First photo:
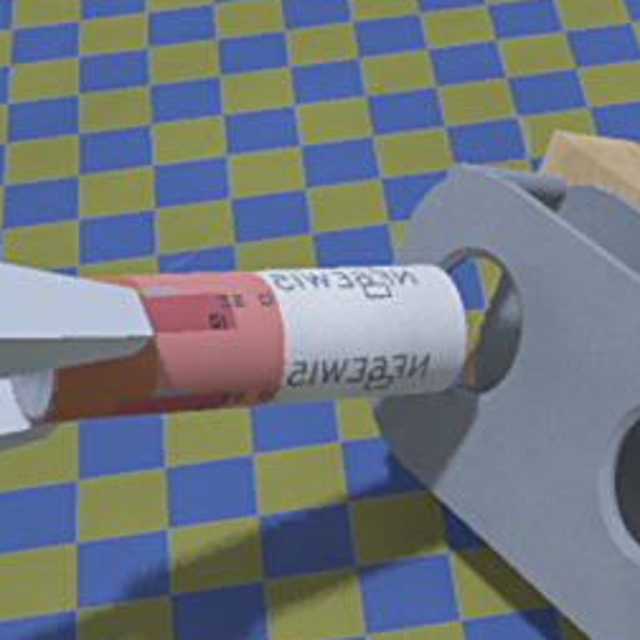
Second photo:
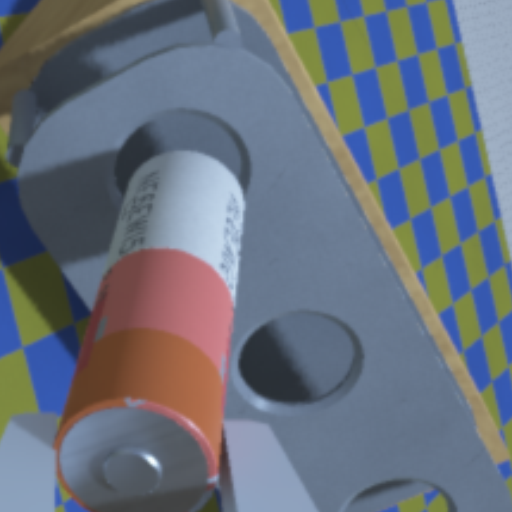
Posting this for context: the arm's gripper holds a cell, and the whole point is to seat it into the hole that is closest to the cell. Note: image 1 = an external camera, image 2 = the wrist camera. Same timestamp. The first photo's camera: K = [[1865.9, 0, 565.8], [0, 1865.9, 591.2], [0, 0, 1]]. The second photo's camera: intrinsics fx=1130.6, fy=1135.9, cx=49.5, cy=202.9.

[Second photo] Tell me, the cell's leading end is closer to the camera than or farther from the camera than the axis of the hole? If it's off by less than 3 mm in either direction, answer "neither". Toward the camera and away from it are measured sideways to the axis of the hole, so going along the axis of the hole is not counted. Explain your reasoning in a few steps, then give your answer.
The second photo: leading end at [184, 202], hole at [178, 174]
The first photo: leading end at [433, 328], hole at [468, 326]
Let g be the gap along the axis, d the offset away from the second photo's camera, and s the offset to the right in the second photo
s ≈ 0.3 mm
In the second photo it looks 5.2 mm out along the axis: 0.48 g + 0.88 d = 5.2
In the first photo it looks 5.9 mm out along the axis: 0.73 g - 0.46 d - 0.5 s = 5.9
Solving: g = 8.9 mm, d = 1.0 mm
So: neither
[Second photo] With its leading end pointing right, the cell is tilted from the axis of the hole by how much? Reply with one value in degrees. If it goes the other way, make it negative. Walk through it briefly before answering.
Leading end at [184, 202]
50 mm back along its center line: [151, 371]
If it were straight, that would be at [214, 379]
The difference has a component of 60.0 px left
At about 7.13 px/mm, that's 60.0 / 7.13 = 8.4 mm
Its tail end leans asin(8.4 / 50) = 10° that way, so its leading end points right
So: +10
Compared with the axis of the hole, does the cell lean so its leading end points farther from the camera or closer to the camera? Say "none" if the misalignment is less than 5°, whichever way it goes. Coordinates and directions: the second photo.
none
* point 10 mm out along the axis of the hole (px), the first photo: [424, 324]
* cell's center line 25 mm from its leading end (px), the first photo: [301, 336]
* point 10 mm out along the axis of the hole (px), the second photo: [182, 201]
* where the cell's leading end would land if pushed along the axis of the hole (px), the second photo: [180, 179]
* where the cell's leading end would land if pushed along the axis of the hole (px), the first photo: [471, 330]
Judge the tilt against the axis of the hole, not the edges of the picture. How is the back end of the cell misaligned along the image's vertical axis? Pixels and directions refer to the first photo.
Tilted down
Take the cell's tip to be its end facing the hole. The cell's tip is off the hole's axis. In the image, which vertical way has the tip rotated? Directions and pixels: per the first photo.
Up
